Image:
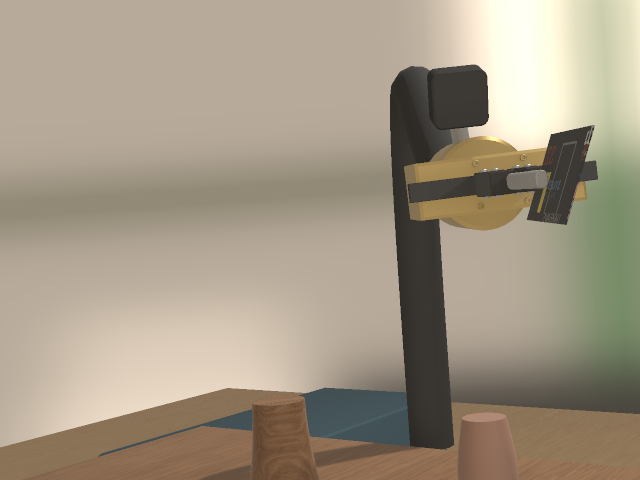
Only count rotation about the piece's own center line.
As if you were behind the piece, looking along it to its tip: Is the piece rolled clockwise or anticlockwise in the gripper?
Anticlockwise

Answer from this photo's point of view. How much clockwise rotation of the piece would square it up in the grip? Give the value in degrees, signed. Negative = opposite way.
-22.5

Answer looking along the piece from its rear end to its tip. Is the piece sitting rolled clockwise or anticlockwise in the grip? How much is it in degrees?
22.5° anticlockwise

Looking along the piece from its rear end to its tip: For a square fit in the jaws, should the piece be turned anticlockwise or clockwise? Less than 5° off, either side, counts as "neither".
Clockwise
